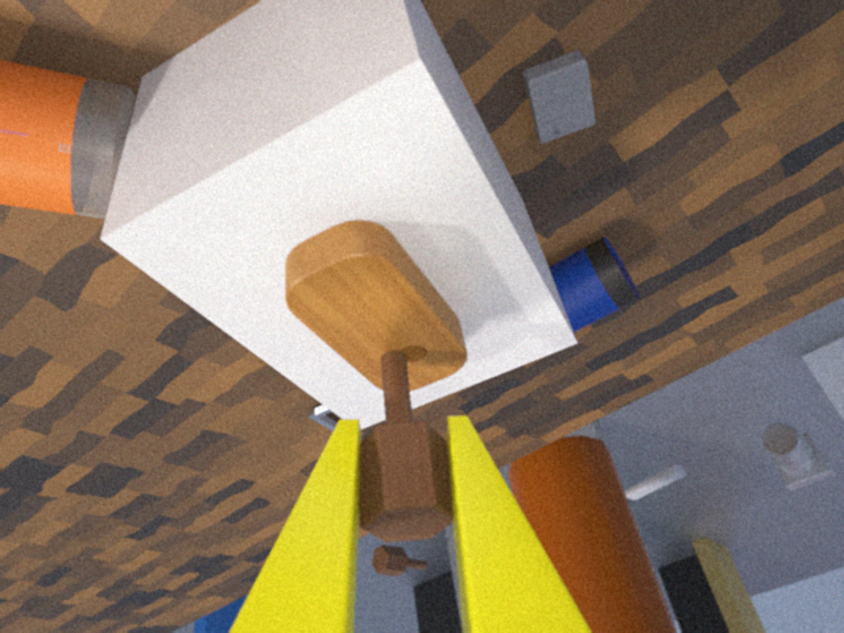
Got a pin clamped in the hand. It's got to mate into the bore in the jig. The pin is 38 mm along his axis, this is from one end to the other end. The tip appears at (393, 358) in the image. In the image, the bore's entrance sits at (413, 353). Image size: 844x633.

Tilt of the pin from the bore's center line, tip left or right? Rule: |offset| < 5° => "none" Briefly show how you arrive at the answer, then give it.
Tip at (393, 358)
30 mm back along its center line: (405, 484)
If it were straight, that would be at (411, 484)
The difference has a component of 6.2 px left
At about 5.24 px/mm, that's 6.2 / 5.24 = 1.2 mm
Its back end leans asin(1.2 / 30) = 2° that way, so its tip points right
Final answer: none
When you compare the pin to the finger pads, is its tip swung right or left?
Left
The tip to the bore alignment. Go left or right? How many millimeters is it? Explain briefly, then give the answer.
Tip at (393, 358), bore at (413, 353)
Gap along the axis ≈ 0.3 mm
Pushed straight in, it lands at (393, 357)
Its miss has a component of 20.1 px left
Scale that way ≈ 4.51 px/mm
Offset = 20.1 / 4.51 = 4.5 mm
Final answer: Right, 4.5 mm
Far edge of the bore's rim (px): (414, 361)
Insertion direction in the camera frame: [-0.14, -0.76, 0.64]
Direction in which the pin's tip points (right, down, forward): [-0.10, -0.75, 0.65]
